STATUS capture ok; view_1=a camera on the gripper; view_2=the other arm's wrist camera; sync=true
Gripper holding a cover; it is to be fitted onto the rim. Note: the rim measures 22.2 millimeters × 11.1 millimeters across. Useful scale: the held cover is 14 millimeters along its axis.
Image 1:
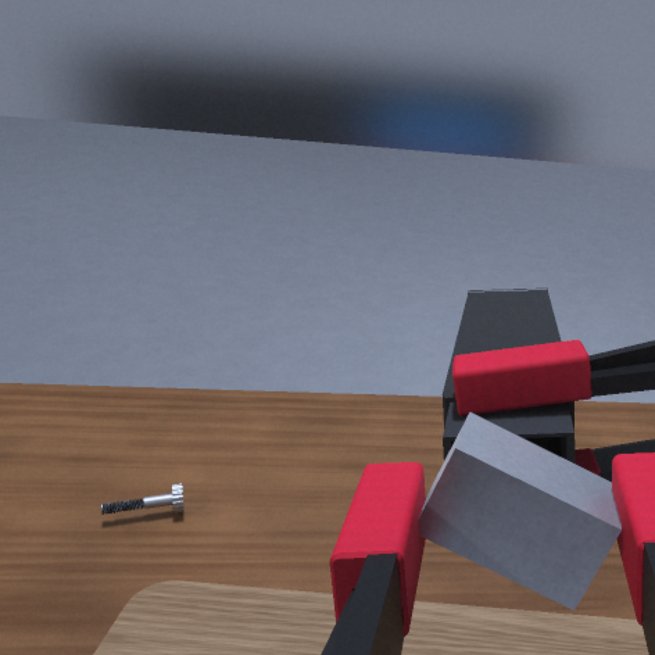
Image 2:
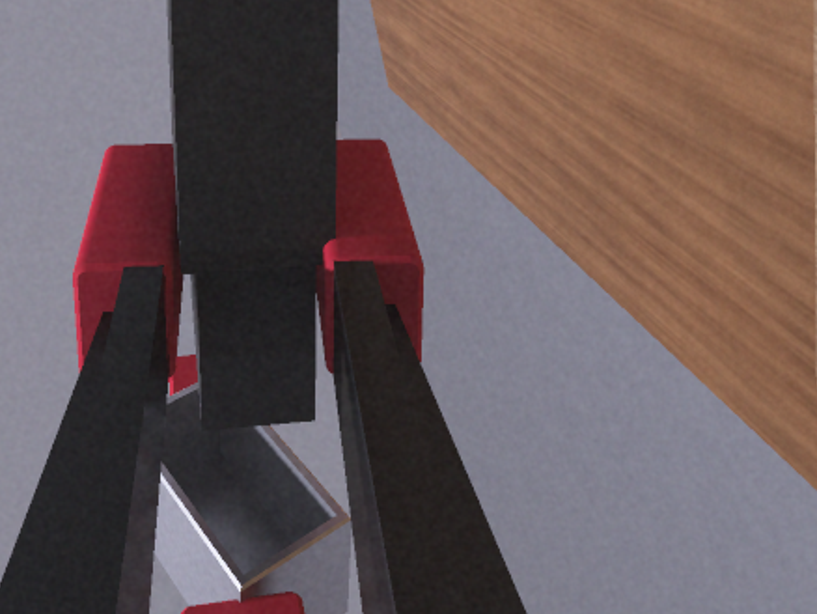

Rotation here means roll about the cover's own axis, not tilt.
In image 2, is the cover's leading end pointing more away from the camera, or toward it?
toward
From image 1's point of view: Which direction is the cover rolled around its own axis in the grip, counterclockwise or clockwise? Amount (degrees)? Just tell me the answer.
clockwise, 28°
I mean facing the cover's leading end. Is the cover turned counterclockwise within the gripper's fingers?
yes
